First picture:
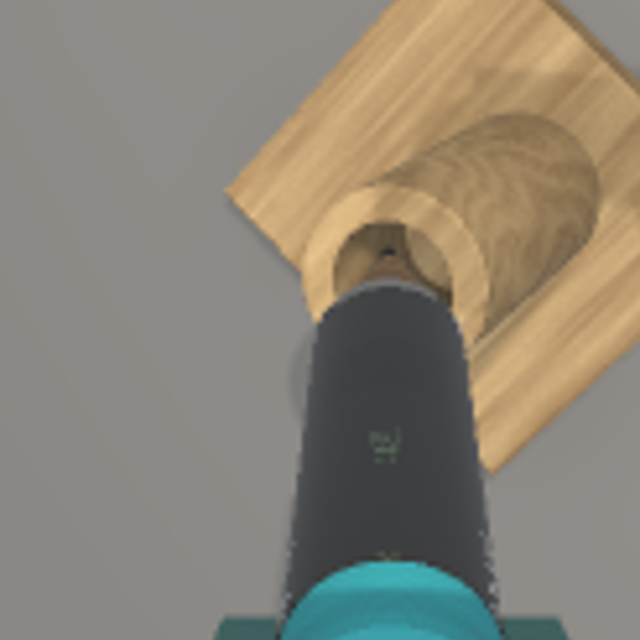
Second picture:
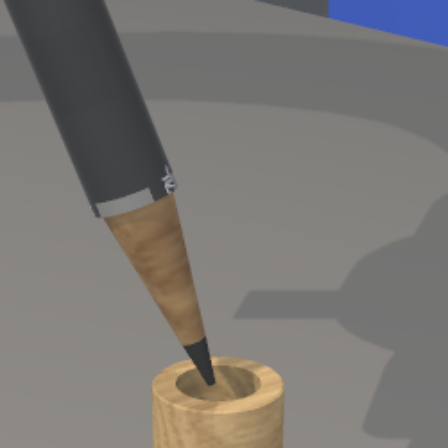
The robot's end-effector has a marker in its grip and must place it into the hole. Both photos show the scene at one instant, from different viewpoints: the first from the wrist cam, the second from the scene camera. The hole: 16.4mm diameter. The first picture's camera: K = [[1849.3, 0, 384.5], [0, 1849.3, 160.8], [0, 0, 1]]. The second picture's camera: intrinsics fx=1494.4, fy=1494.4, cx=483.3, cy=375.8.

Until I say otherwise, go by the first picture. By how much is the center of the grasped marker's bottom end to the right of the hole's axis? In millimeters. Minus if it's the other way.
0.2

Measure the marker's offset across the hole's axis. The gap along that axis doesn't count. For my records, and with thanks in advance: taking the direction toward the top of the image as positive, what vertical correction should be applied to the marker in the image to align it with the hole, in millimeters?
-4.5 mm

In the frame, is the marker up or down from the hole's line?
It's up from the line in the frame.

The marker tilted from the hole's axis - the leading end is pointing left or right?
left

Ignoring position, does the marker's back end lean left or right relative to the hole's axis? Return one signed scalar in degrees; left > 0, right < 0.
-21.7
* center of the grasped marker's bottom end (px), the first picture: (388, 253)
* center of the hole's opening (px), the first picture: (392, 284)
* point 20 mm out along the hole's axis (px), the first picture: (329, 328)
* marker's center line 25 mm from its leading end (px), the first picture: (388, 314)
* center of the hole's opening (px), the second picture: (218, 382)
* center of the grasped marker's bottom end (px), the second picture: (211, 383)
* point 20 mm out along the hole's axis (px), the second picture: (218, 287)
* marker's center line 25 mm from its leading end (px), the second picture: (162, 264)
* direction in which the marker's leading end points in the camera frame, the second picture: [0.30, 0.88, 0.36]
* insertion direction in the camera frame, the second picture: [-0.07, 0.91, 0.42]
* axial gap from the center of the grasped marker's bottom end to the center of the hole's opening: 1.8 mm
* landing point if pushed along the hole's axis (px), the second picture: (211, 392)
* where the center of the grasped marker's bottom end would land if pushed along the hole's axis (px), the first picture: (393, 250)

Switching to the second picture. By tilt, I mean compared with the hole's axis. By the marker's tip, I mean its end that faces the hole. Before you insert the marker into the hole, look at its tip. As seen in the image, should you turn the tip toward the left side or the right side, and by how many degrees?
The left side, 20.8 degrees

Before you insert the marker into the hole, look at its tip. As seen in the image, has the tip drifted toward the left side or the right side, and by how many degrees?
The right side, 20.8 degrees
